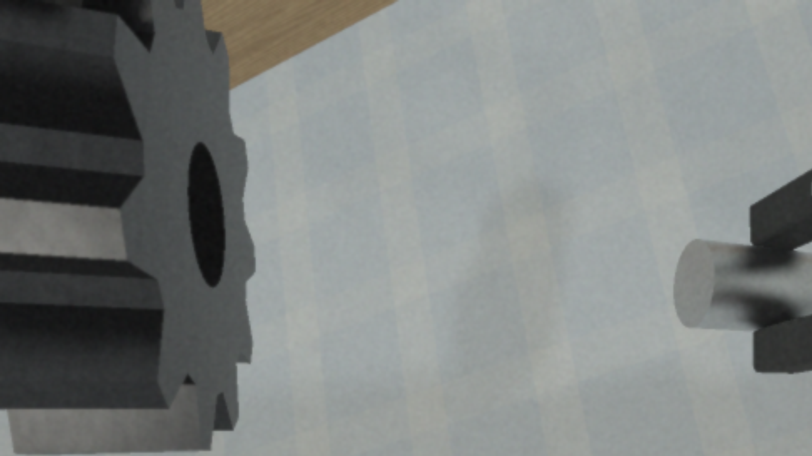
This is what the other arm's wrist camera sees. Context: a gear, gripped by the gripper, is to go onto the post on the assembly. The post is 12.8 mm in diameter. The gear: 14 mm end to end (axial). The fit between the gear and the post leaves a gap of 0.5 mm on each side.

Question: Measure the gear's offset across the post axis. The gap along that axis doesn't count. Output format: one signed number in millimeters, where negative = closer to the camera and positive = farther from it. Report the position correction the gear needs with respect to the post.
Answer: 7.2

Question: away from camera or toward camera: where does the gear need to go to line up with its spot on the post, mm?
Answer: away from camera, 7.2 mm

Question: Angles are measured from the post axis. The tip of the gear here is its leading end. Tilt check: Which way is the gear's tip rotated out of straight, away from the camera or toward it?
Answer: The tip is rotated 2° toward the camera.

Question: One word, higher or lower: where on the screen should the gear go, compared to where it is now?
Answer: lower
